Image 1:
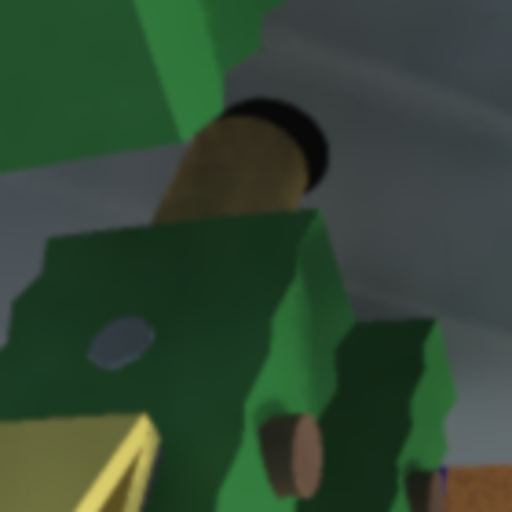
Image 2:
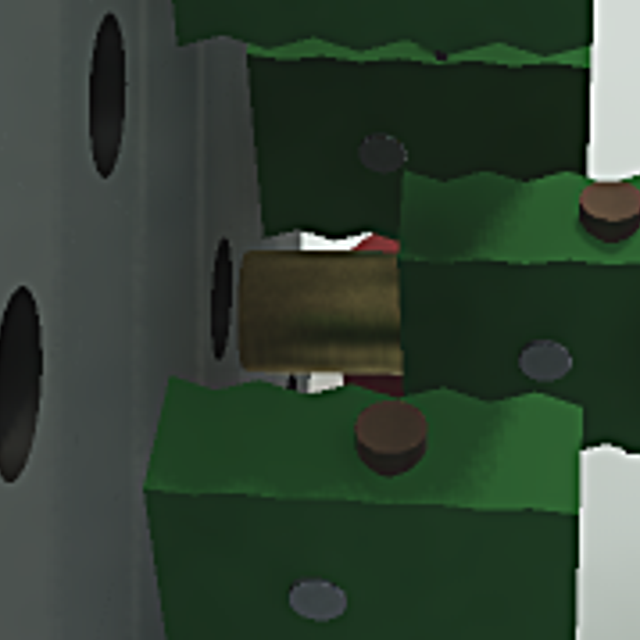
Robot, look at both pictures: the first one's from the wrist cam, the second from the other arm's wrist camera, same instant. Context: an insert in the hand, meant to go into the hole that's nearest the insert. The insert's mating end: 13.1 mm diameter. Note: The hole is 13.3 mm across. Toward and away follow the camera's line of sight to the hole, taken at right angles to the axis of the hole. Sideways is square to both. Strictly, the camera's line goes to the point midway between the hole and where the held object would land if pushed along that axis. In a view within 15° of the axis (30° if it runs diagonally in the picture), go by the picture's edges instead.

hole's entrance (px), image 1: (269,150)
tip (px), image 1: (247,165)
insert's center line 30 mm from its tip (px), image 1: (157,380)
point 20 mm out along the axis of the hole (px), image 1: (210,274)
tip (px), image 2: (244,311)
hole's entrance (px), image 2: (221,298)
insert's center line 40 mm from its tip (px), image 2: (620,315)
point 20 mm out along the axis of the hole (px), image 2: (408,306)
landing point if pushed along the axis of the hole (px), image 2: (223,310)
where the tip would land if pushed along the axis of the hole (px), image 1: (254,152)

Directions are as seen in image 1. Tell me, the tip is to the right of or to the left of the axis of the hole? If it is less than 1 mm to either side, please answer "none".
left

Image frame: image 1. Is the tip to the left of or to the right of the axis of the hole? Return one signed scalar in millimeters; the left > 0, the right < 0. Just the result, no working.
+1

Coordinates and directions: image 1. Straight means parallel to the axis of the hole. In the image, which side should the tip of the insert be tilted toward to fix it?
Right

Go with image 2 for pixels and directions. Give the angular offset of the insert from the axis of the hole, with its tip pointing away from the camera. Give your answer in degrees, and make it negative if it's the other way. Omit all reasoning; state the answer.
-2

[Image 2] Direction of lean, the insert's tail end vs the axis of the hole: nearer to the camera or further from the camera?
further
